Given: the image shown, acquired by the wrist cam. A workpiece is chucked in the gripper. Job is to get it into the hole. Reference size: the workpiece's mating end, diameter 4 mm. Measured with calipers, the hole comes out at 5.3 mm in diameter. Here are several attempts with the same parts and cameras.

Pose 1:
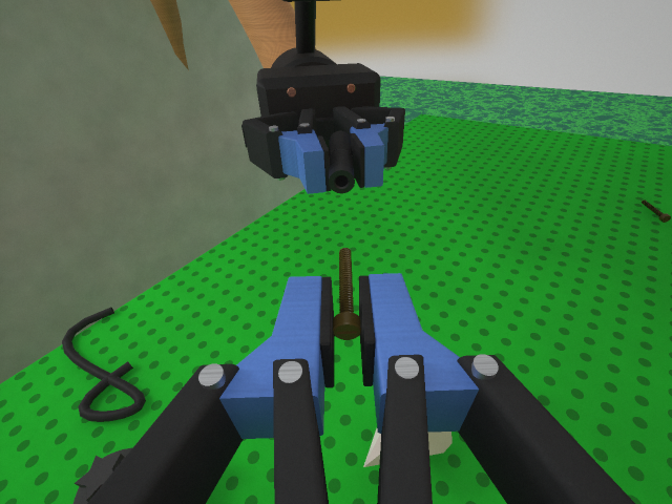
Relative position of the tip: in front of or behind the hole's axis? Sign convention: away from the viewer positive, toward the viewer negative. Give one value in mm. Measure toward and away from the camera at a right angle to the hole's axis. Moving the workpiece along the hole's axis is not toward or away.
0.2
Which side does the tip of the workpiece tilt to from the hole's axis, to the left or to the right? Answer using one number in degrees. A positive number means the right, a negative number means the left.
1
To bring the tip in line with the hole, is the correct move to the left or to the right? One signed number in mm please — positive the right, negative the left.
-0.3
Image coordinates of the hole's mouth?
(341, 182)
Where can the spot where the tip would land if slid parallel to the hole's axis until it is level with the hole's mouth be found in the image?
(342, 182)
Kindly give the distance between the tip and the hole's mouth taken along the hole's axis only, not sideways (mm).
44.6

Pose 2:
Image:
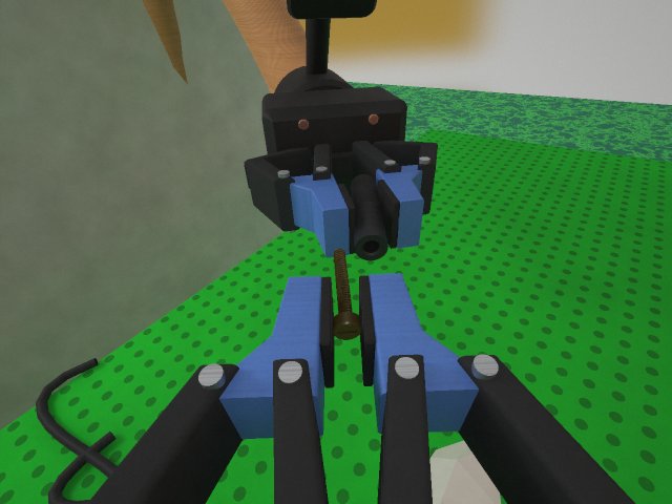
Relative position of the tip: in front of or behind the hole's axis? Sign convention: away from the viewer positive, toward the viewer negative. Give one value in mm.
-1.2
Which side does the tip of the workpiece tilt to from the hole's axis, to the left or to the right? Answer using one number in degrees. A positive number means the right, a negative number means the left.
-3
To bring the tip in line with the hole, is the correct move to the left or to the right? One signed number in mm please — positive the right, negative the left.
10.8
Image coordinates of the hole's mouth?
(371, 248)
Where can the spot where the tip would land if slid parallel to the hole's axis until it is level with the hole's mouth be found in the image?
(339, 247)
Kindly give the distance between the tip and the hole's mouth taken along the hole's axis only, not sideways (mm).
2.4

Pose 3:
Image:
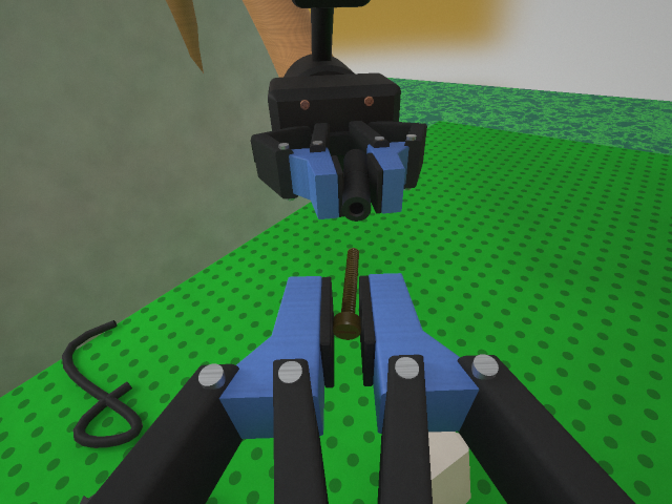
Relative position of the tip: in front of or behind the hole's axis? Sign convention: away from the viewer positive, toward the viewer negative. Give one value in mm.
-0.2
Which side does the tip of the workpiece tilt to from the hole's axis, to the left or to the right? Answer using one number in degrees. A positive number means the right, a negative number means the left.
3
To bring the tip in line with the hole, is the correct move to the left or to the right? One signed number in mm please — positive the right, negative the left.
1.2
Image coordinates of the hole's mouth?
(356, 209)
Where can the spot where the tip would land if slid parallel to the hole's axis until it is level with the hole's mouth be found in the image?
(353, 209)
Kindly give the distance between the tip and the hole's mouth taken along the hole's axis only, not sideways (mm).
25.0

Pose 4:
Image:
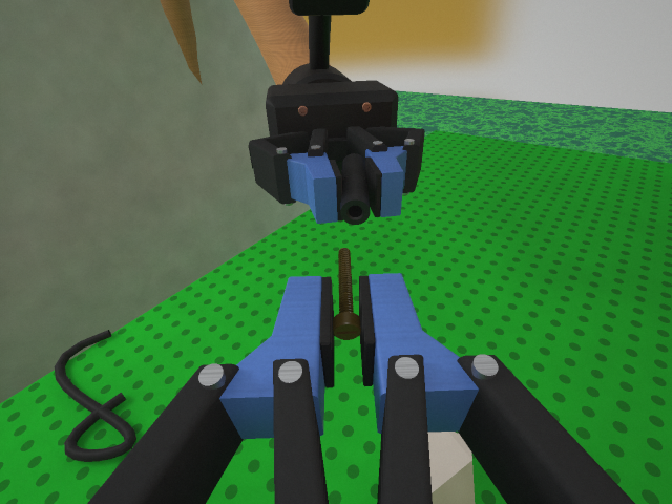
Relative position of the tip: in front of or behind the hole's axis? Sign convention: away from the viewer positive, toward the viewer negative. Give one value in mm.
0.2
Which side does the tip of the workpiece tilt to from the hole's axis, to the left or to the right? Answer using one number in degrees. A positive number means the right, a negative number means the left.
-2
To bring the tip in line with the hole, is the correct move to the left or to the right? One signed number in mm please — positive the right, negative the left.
4.0
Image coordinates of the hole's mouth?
(355, 212)
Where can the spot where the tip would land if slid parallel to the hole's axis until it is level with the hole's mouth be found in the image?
(344, 213)
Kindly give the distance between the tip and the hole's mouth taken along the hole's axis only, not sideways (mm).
23.1

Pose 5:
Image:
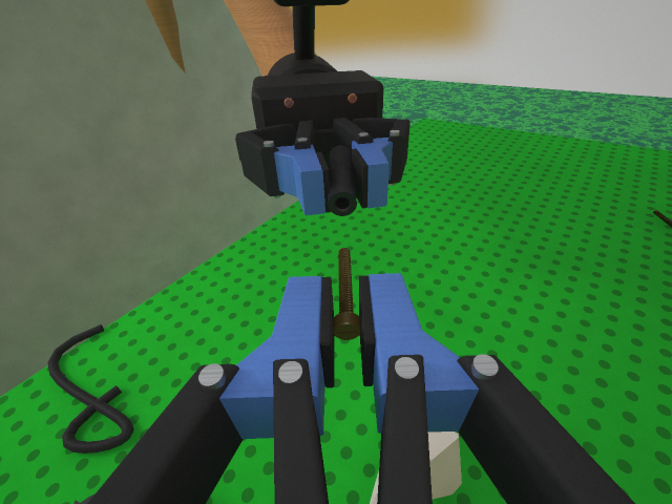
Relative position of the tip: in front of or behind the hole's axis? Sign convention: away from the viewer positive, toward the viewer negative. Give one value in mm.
0.0
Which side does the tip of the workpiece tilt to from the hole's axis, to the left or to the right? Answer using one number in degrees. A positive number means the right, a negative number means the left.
0
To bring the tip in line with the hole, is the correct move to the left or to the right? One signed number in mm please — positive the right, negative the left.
0.0
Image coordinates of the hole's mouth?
(342, 204)
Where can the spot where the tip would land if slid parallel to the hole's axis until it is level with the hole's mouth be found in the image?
(342, 204)
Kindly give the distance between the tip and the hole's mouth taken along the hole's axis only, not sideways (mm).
28.0

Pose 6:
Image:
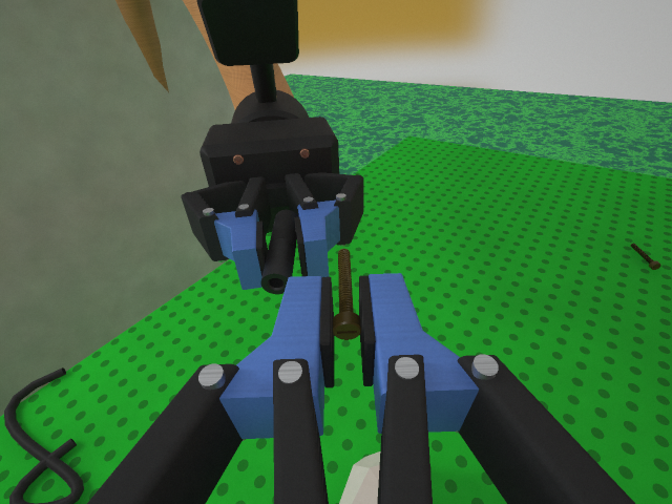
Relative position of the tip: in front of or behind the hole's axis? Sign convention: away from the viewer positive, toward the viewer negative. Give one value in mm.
-22.9
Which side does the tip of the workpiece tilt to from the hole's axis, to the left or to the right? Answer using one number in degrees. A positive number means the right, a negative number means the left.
0
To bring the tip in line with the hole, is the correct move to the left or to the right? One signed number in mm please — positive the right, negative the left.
-22.8
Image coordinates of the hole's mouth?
(276, 284)
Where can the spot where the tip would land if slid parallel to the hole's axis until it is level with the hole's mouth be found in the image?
(343, 242)
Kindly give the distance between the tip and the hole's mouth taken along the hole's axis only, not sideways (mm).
5.2

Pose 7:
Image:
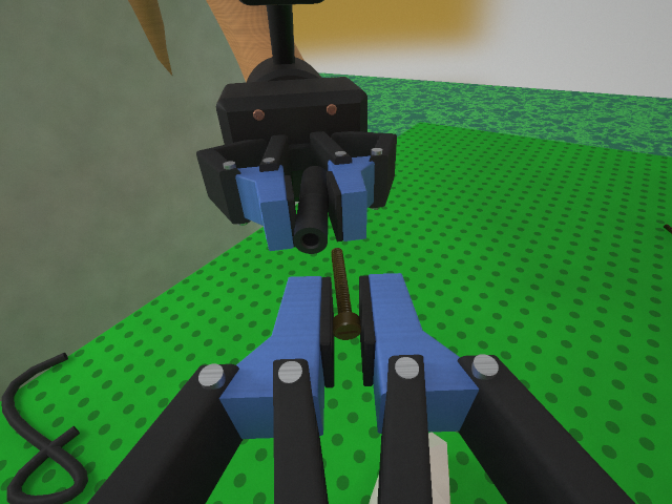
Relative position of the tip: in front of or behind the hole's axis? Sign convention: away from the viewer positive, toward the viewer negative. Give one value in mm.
2.2
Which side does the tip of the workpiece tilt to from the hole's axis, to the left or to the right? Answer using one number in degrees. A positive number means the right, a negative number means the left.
-5
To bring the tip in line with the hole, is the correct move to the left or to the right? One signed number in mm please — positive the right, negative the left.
-8.7
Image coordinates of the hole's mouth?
(310, 241)
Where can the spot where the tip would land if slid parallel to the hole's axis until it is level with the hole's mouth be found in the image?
(336, 247)
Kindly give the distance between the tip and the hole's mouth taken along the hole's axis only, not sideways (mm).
2.3

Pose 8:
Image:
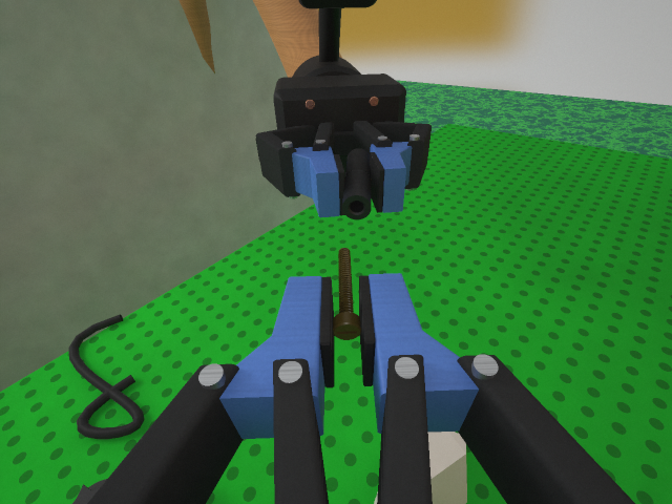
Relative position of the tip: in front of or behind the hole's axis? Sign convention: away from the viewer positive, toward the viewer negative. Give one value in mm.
0.2
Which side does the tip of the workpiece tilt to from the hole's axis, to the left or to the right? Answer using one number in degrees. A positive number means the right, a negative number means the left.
-4
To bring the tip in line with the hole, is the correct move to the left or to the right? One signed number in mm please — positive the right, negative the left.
3.5
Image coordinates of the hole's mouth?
(356, 207)
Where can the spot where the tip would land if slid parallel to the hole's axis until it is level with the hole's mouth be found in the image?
(347, 207)
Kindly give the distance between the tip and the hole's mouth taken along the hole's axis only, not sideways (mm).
25.9
